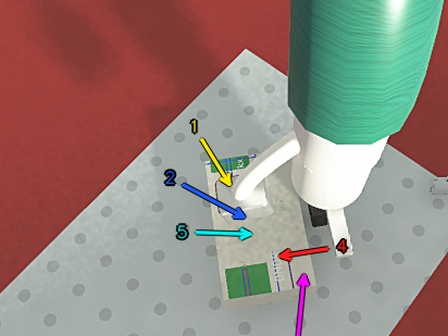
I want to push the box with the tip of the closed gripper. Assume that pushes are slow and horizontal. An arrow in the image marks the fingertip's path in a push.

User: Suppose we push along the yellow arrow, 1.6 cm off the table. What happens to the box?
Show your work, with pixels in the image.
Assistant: The push goes from (202, 139) to (229, 184).
In the image, it goes mostly down.
The center of mass is at (258, 228).
The push's line passes through the center of mass.
Pushing down, through the center of mass, slides it with almost no turn.
Answer: It slides along with almost no turn.
